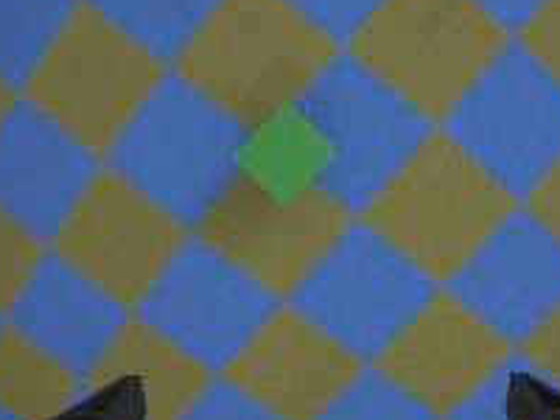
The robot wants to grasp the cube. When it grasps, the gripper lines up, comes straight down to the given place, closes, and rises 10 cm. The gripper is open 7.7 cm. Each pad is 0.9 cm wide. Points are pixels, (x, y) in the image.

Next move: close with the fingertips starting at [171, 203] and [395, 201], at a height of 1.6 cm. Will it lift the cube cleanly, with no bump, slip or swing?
No
